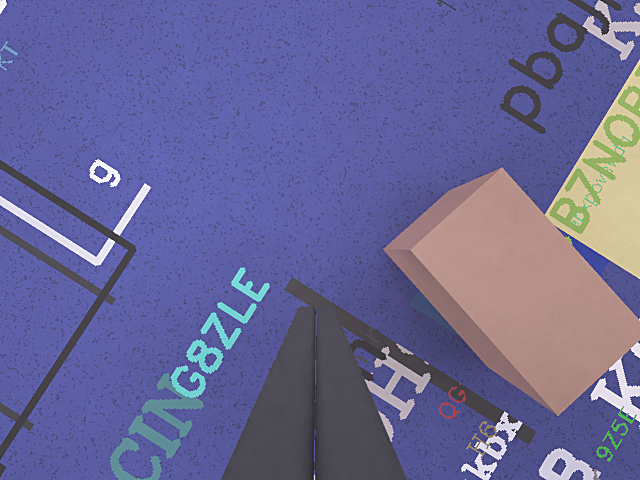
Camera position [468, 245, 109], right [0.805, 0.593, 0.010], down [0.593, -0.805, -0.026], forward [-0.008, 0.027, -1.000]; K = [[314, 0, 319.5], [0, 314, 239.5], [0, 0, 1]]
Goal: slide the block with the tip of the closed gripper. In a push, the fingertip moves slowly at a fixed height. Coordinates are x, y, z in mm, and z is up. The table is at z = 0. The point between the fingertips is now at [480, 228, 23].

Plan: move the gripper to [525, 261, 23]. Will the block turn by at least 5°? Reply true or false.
true

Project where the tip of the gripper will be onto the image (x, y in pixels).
[517, 326]

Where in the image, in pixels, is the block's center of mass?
[493, 283]

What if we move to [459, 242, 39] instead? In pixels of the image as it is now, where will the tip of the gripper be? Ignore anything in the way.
[277, 235]

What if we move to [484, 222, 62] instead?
[310, 444]
